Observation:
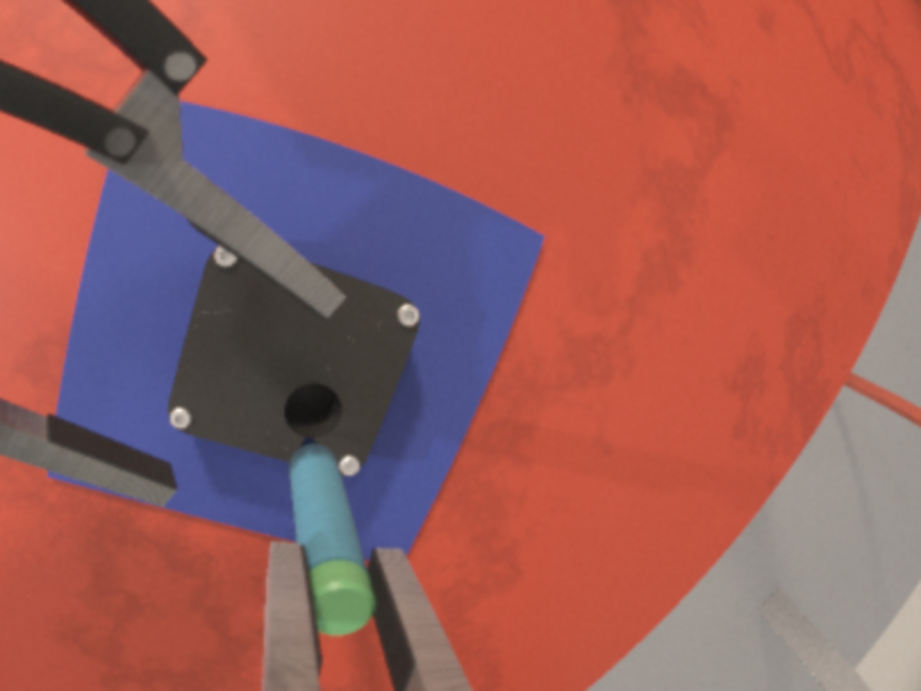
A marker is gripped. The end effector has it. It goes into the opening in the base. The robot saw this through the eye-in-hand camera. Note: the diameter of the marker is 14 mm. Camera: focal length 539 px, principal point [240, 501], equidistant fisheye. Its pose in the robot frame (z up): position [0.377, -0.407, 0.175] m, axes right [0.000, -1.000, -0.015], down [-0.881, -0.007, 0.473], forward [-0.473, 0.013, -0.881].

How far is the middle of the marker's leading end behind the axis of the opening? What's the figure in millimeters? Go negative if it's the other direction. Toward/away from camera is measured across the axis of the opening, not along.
5.3
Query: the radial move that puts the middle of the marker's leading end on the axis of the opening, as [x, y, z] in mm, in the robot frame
[6.4, -2.5, 0.0]
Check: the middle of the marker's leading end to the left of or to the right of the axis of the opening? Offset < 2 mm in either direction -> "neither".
left
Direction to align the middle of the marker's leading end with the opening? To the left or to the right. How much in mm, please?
right, 4.4 mm
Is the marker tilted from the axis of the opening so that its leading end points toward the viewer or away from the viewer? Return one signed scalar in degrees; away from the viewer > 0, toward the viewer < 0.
-1
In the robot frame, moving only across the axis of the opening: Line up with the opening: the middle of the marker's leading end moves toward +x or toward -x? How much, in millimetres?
+x, 6.4 mm
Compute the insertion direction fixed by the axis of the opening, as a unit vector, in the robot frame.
[0.00, 0.00, -1.00]
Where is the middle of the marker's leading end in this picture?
[307, 436]
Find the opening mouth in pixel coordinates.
[313, 411]
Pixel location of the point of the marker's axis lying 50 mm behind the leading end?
[322, 515]
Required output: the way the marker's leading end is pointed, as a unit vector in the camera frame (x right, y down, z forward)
[0.03, -0.49, 0.87]
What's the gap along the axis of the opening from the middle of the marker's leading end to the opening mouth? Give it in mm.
7.4 mm
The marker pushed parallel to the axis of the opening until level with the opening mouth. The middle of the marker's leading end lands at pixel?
[305, 428]
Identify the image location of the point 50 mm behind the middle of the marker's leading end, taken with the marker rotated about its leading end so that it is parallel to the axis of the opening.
[326, 510]
